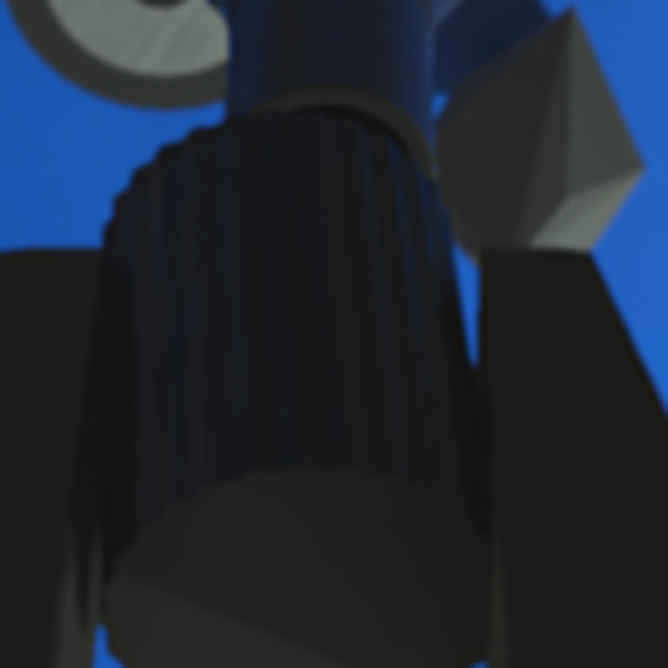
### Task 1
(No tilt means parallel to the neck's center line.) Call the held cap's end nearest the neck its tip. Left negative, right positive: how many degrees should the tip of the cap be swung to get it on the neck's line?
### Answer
4°
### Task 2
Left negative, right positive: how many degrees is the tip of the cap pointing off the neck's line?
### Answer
-4°
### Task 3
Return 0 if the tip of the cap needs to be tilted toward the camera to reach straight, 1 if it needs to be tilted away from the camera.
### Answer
1
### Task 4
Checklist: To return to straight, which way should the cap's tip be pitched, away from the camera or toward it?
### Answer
The tip should be pitched 5° away from the camera.
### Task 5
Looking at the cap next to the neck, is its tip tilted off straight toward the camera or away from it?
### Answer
Its tip is tilted off toward the camera.
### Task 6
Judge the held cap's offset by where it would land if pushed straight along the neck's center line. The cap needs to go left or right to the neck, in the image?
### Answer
Right
